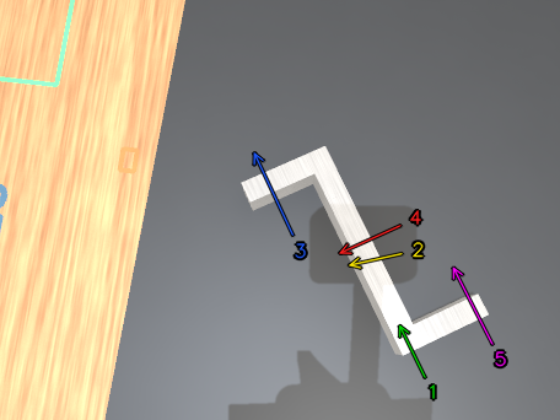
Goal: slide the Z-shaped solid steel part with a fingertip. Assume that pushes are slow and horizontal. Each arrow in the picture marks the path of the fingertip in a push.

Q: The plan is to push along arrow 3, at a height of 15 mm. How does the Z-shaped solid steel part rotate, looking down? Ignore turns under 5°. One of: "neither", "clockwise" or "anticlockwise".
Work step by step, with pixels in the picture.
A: The push goes from (293, 235) to (254, 153).
In the picture, it goes mostly up.
The center of mass is at (360, 250).
The push's line passes left of the center of mass.
Pushing up, left of the center of mass, turns it clockwise.
Answer: clockwise
